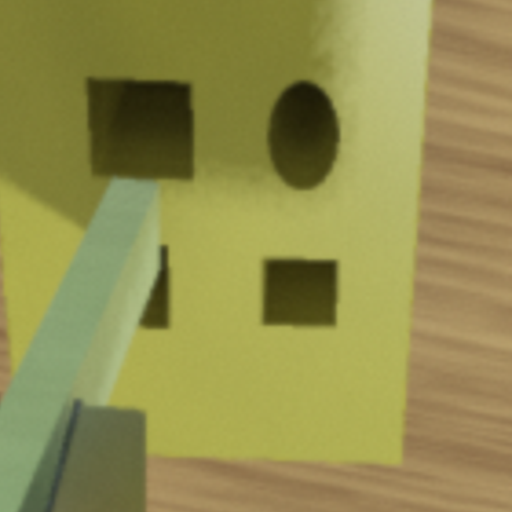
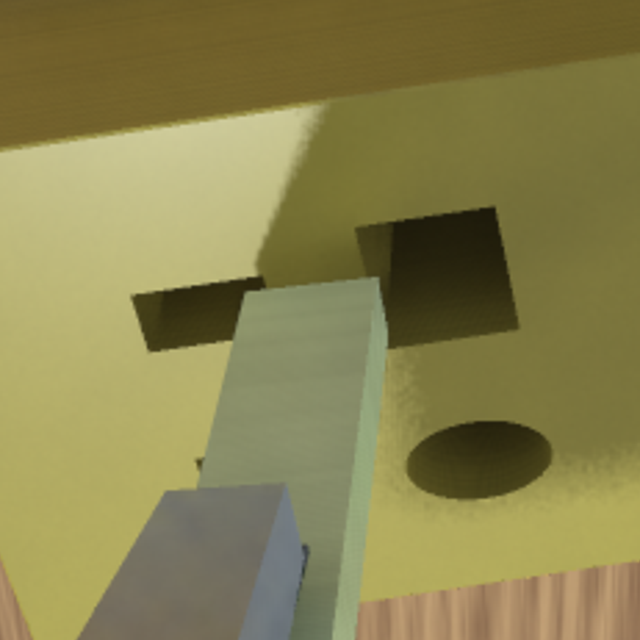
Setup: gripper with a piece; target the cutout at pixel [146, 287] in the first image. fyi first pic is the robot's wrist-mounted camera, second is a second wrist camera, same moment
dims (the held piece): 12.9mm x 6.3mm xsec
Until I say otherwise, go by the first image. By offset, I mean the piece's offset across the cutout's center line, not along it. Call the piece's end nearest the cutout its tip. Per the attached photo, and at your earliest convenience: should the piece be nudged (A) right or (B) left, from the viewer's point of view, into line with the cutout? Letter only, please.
A

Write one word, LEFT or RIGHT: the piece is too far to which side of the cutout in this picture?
LEFT

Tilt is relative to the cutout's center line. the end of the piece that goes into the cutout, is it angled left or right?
right

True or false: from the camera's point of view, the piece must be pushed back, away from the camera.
True

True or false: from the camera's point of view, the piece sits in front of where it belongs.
True

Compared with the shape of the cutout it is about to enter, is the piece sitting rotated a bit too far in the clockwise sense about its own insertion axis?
Yes

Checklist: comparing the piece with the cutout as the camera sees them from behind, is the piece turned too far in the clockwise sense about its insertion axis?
Yes
